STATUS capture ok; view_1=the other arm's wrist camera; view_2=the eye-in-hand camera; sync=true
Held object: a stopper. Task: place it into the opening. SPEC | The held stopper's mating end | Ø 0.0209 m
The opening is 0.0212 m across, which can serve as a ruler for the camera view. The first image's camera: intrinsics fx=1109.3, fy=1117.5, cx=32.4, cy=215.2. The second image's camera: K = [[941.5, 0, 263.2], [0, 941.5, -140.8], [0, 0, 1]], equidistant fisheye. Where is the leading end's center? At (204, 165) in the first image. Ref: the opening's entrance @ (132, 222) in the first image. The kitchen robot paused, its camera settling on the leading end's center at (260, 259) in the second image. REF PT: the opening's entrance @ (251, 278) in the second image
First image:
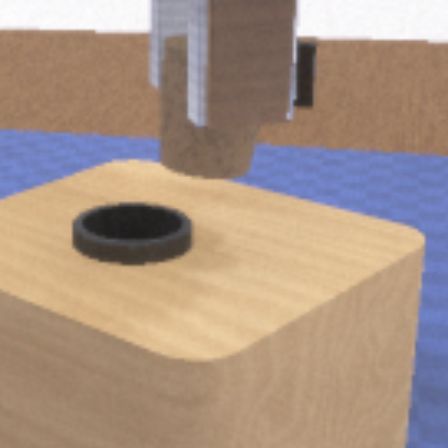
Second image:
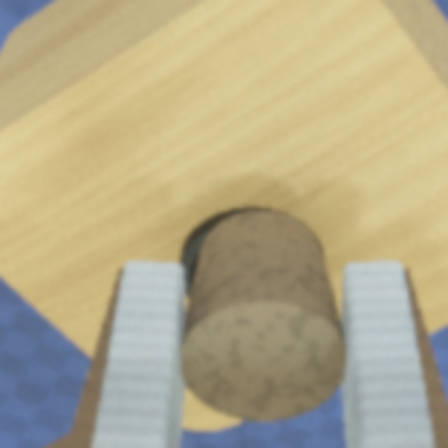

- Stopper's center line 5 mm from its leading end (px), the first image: (207, 141)
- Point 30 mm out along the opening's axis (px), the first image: (132, 80)
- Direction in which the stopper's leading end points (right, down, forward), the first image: [-0.07, 0.94, 0.35]
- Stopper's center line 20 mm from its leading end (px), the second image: (263, 342)
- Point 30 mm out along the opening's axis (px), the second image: (249, 409)
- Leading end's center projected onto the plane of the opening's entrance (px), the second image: (261, 212)
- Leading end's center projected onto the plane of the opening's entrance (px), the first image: (203, 219)
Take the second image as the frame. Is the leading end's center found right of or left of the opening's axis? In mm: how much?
Right, 1.4 mm
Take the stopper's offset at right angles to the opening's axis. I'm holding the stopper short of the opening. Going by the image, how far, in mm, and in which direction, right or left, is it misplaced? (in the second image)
1.4 mm, right
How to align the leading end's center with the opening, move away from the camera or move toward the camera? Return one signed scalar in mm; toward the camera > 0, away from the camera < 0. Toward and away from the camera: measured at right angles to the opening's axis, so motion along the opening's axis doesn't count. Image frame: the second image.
-14.9
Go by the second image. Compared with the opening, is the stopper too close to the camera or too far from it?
Too close
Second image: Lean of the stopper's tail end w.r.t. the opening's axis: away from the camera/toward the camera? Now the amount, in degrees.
Toward, 5°
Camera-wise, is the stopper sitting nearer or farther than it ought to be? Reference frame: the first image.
farther
